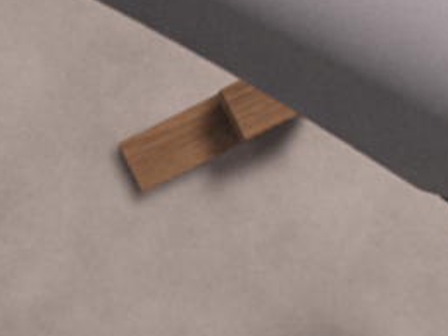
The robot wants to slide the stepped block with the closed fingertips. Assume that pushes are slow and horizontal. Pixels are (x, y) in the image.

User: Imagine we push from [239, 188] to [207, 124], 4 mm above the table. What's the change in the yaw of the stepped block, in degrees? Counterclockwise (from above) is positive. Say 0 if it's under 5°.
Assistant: -31
